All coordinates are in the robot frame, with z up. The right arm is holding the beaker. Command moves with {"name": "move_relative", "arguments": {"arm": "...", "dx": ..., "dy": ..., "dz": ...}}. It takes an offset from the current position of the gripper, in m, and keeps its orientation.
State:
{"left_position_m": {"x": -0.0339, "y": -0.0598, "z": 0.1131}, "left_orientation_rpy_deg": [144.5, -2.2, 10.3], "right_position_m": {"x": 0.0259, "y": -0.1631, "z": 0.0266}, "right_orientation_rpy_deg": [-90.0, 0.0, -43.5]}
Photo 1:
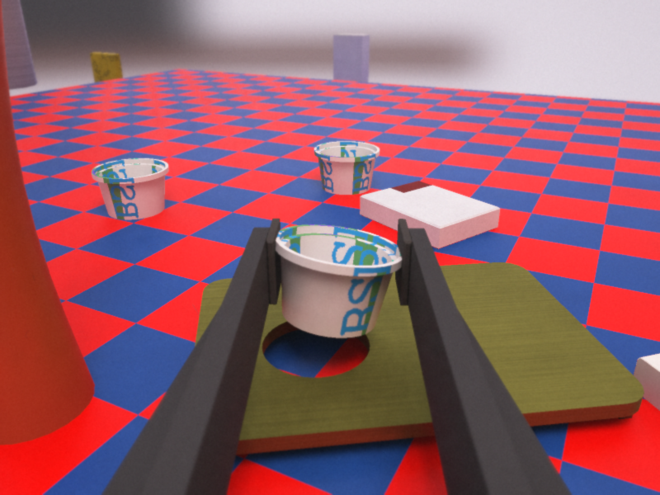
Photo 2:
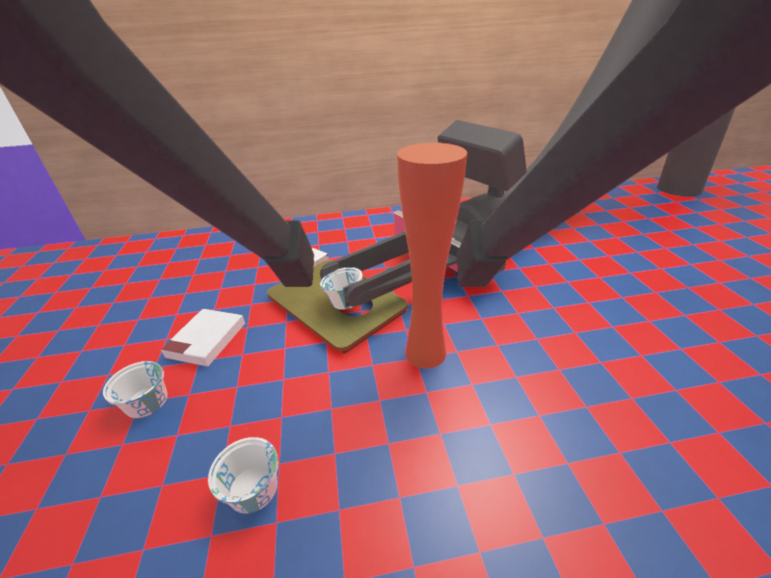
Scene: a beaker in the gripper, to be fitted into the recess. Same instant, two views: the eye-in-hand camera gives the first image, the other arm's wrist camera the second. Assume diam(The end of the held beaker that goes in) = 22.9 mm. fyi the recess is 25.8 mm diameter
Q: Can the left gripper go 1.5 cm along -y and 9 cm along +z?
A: {"name": "move_relative", "arguments": {"arm": "left", "dx": 0.0000, "dy": -0.0150, "dz": 0.0900}}
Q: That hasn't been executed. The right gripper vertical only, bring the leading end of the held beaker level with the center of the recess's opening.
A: {"name": "move_relative", "arguments": {"arm": "right", "dx": 0.0000, "dy": 0.0000, "dz": -0.0054}}
